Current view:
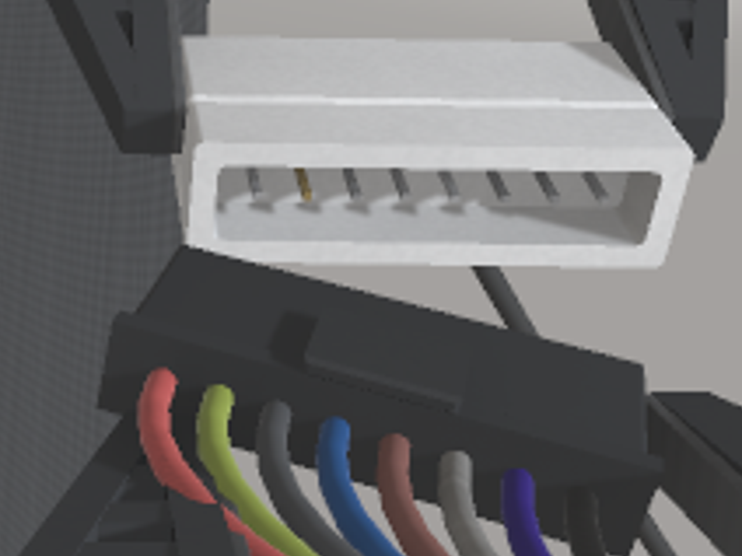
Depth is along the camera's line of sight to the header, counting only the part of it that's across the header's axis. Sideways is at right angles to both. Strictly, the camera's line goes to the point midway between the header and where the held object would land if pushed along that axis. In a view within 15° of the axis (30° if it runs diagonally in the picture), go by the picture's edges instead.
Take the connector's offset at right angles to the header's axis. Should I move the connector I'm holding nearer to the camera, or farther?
I should move it nearer.
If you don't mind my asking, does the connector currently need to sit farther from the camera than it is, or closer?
closer
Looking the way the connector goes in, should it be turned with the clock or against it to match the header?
Against it
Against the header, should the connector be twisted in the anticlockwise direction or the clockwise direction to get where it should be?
anticlockwise
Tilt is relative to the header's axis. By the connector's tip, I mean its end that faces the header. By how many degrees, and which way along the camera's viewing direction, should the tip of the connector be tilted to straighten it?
14.8° toward the camera
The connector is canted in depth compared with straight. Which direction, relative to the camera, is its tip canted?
Away from the camera
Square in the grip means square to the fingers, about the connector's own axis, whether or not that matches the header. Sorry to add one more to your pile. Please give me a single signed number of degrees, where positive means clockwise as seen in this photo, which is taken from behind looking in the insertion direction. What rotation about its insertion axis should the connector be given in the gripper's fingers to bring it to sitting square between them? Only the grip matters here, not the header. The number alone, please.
-9.3
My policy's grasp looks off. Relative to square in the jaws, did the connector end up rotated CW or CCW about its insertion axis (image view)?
CW
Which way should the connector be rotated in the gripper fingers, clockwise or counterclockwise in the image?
Counterclockwise
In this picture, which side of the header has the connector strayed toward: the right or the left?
It has strayed toward the left.
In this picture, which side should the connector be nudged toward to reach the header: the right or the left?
It should be nudged toward the right.
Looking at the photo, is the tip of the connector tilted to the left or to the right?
To the right.
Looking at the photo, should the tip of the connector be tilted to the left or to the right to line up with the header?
To the left.
